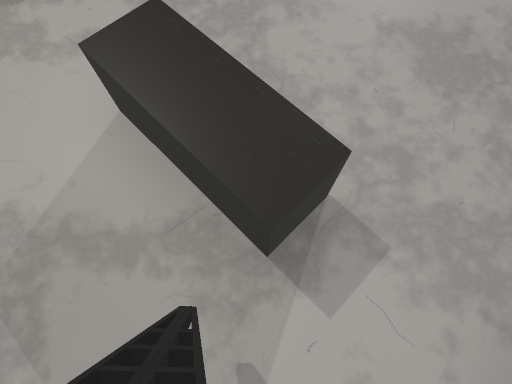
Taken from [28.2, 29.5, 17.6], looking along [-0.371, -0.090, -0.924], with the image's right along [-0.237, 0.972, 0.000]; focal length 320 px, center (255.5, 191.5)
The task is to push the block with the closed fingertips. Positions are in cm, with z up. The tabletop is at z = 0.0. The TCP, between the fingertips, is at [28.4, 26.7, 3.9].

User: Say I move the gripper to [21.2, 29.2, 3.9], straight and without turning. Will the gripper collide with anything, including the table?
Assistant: Yes
